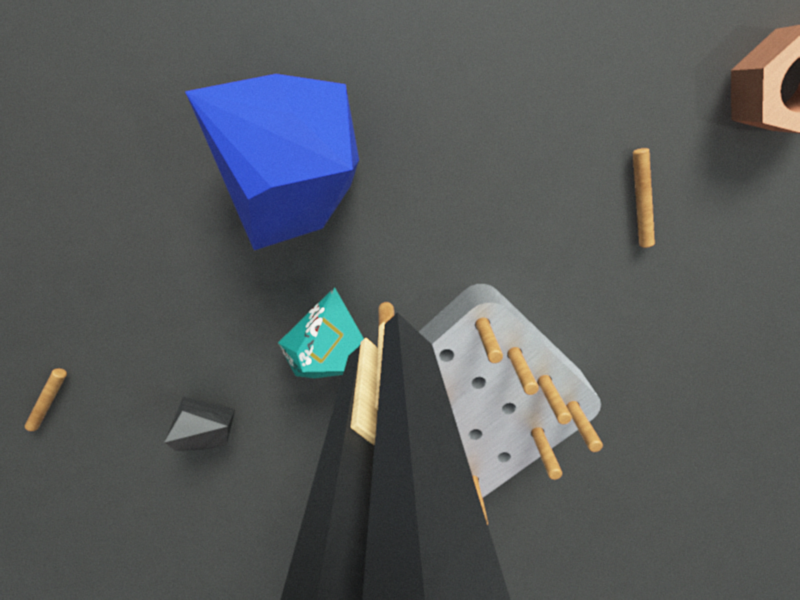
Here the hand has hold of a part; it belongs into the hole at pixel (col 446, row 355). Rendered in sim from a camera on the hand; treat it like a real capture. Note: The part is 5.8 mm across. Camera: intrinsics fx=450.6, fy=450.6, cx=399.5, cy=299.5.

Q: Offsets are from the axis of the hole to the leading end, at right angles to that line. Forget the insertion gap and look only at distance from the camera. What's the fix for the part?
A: Move it away from the camera.

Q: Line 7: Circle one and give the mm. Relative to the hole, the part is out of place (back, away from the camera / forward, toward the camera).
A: Forward, toward the camera, 32 mm

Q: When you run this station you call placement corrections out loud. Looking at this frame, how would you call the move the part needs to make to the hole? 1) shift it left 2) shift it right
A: 2

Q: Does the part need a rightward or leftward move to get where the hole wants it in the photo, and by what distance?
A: Rightward, 23 mm
